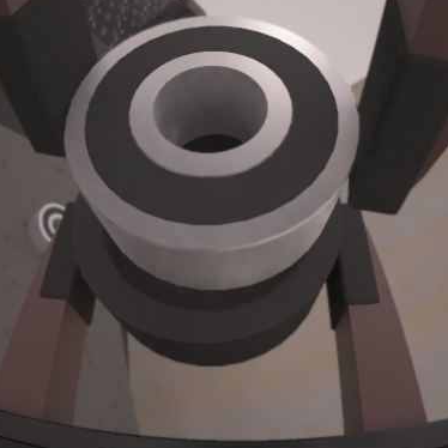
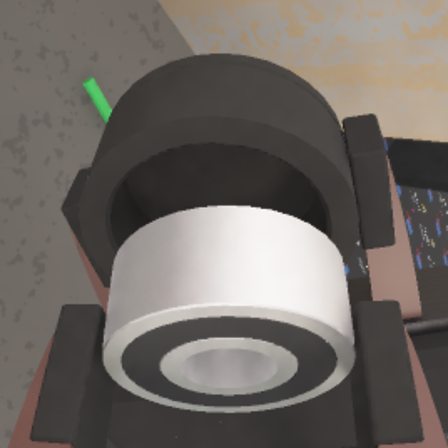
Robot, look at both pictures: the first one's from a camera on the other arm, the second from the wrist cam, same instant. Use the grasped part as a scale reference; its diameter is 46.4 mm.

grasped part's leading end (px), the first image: (214, 171)
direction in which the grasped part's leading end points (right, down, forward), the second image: [-0.05, -0.80, 0.59]
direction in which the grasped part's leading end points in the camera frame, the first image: [-0.02, 0.52, 0.86]
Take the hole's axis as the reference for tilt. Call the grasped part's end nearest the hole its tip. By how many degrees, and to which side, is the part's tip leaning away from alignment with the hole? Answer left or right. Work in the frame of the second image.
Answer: 3 degrees, left
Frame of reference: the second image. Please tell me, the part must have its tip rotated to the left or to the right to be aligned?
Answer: To the right.
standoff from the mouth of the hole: 13.2 mm
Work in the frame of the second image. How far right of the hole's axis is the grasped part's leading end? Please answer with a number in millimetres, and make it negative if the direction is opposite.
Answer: 2.9
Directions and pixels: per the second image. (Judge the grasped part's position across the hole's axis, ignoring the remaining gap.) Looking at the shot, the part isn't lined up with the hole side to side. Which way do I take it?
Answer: Left
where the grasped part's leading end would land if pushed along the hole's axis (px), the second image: (230, 235)
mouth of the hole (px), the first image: (204, 205)
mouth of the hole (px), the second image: (217, 235)
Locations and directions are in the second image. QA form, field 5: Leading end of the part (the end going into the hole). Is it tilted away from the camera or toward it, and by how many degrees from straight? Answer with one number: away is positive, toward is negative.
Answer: -6°
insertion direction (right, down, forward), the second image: [-0.02, -0.73, 0.68]
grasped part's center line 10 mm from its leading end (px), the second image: (228, 326)
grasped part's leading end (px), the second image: (228, 282)
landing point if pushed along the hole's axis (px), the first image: (217, 208)
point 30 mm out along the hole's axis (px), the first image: (193, 103)
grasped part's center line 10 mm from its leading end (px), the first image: (212, 140)
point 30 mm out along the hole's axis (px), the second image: (209, 353)
